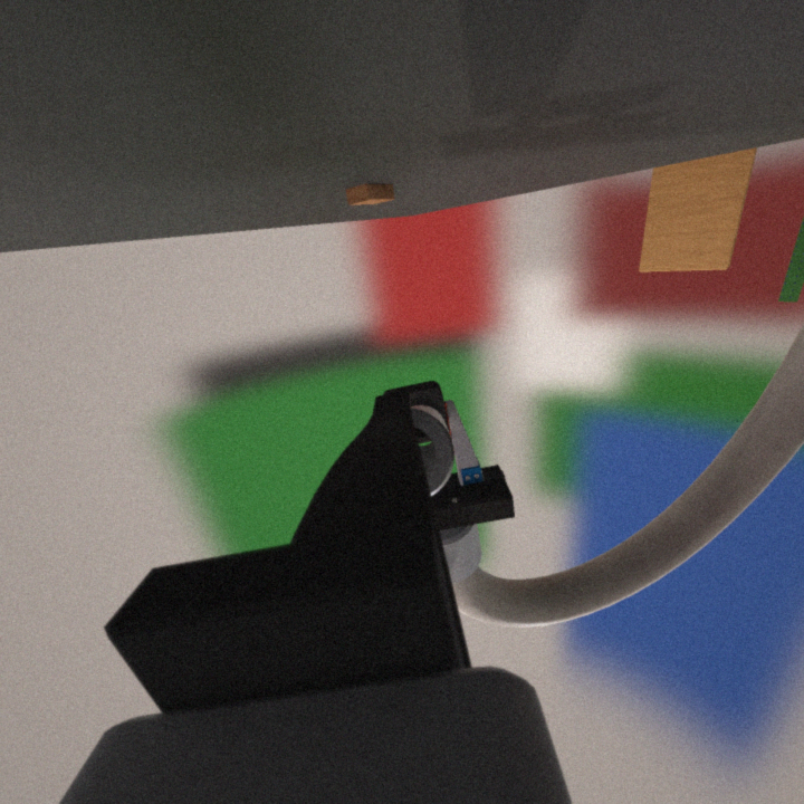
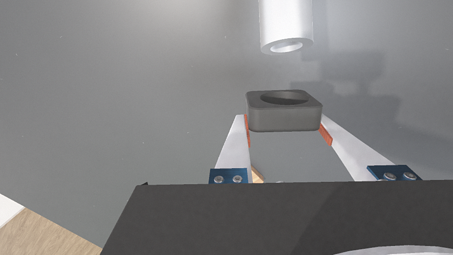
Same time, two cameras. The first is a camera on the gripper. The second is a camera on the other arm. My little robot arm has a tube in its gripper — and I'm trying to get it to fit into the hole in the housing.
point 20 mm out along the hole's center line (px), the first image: (420, 429)
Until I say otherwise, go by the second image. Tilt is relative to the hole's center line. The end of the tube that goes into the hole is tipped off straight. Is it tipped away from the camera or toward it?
toward
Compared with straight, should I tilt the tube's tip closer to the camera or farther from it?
Farther from the camera.
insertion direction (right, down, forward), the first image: [0.00, -0.35, 0.94]
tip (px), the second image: (286, 47)
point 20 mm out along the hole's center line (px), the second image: (285, 68)
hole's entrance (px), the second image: (283, 97)
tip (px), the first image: (421, 430)
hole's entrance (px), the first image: (419, 418)
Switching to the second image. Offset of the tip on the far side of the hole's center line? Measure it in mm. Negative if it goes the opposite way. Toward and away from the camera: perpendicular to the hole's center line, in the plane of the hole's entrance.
5.0
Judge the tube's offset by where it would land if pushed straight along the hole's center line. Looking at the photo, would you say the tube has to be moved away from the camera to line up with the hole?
No
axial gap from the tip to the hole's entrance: 32.7 mm
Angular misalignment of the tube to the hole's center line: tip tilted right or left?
right
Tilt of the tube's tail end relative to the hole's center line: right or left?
left
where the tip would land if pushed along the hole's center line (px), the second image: (283, 95)
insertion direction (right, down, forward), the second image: [0.04, 0.92, 0.39]
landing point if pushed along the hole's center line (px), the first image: (418, 411)
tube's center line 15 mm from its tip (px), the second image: (285, 24)
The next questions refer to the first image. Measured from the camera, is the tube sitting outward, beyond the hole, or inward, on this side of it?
Inward
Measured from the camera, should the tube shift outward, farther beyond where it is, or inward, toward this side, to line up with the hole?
Outward
